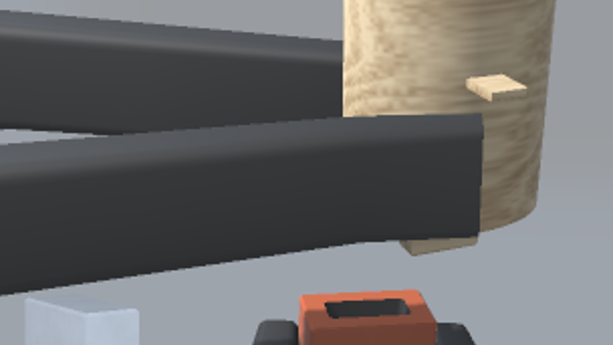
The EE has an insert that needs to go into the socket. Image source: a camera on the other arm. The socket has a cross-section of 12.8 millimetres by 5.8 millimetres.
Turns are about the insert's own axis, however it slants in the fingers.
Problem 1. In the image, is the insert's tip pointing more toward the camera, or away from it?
Away
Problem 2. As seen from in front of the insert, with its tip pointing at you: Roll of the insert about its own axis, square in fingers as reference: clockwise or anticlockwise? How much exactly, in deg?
26° clockwise
